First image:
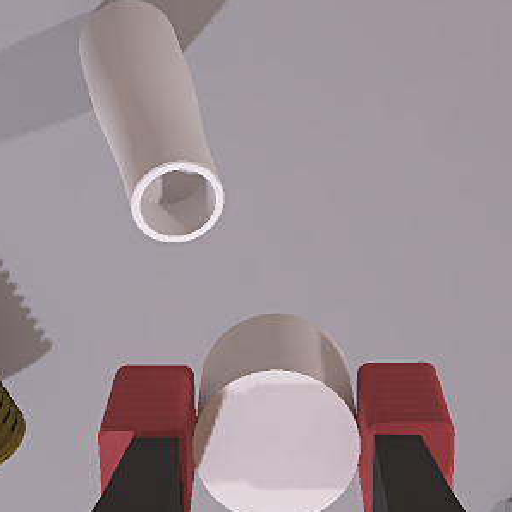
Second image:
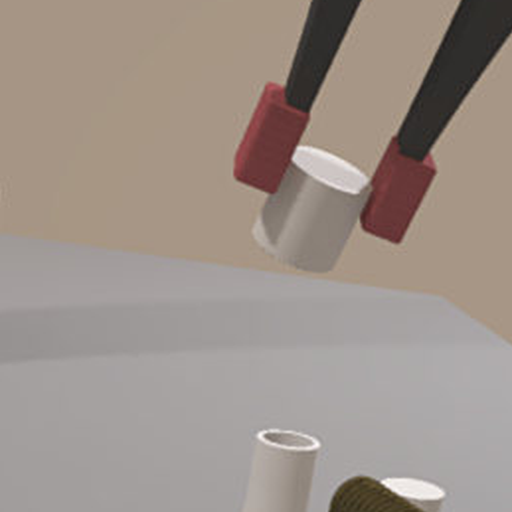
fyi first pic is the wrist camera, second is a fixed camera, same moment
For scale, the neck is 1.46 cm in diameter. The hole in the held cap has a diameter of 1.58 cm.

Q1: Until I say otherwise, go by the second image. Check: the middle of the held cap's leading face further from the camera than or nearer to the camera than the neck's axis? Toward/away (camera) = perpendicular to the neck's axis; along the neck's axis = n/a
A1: Further
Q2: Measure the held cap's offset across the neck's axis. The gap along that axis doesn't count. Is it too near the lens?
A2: No
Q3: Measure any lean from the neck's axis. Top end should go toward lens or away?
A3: away
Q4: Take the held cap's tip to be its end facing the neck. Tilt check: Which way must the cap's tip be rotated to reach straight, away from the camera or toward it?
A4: The tip must be rotated 16° toward the camera.
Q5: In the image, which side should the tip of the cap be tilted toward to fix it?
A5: Right
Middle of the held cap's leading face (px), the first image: [275, 383]
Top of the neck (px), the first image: [178, 203]
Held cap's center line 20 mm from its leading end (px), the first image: [276, 446]
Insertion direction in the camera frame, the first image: [-0.22, -0.64, 0.74]
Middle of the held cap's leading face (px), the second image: [293, 248]
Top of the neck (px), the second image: [288, 439]
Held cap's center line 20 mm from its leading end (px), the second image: [330, 171]
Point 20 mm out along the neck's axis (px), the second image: [302, 354]
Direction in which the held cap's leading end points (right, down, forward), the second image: [-0.45, 0.80, 0.39]
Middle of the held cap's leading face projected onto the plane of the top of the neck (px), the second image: [263, 434]
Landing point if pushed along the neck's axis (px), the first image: [214, 211]
